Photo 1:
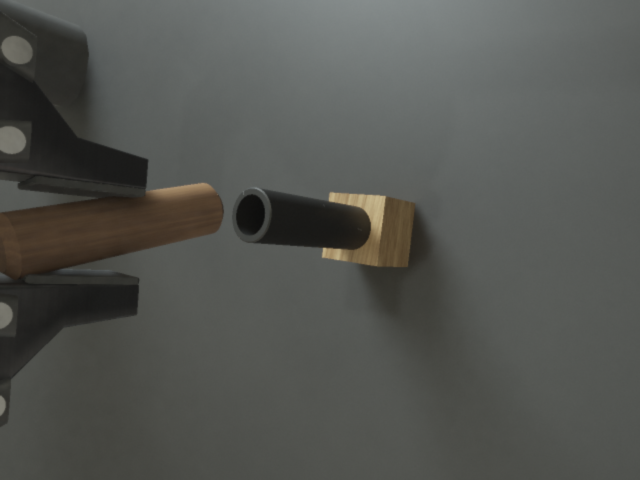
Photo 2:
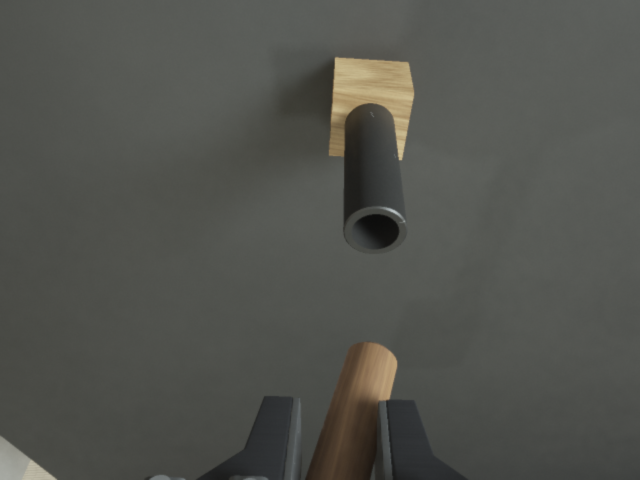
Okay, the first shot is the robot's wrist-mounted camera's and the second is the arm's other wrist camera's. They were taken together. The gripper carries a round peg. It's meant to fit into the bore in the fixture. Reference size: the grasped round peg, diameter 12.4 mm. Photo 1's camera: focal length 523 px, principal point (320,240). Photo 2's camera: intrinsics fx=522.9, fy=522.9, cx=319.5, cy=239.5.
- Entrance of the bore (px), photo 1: (250,214)
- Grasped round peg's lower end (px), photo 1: (212,207)
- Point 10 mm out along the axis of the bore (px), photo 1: (225,211)
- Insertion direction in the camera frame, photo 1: [0.62, 0.05, 0.78]
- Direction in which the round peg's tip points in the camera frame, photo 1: [0.66, -0.20, 0.73]
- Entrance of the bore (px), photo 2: (375,232)
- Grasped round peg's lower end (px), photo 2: (373,353)
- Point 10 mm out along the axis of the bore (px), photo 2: (376,259)
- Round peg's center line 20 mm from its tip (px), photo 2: (353,424)
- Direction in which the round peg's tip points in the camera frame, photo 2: [0.29, -0.61, 0.73]
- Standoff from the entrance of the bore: 27.5 mm
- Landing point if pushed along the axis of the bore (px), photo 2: (370,272)
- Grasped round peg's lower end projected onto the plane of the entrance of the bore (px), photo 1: (287,217)
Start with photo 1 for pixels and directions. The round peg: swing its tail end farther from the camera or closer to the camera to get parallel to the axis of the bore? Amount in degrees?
2.0° closer
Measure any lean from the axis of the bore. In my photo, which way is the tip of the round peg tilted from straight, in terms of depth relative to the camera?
Toward the camera
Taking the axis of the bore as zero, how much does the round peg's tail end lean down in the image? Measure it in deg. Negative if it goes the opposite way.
14.9
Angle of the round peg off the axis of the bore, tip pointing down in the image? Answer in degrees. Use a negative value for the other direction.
-14.9
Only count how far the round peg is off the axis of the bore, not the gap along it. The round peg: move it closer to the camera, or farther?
Farther
